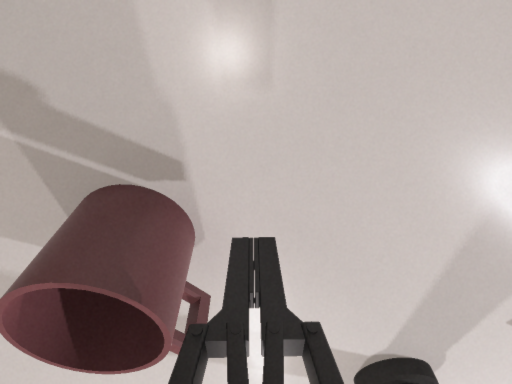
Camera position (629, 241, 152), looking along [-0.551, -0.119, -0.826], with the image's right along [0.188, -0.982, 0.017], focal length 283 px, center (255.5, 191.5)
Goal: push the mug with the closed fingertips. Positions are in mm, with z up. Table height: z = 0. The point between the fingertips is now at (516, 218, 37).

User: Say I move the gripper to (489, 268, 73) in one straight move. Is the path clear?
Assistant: No

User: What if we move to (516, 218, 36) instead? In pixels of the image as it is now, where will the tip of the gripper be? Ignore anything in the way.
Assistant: (253, 244)
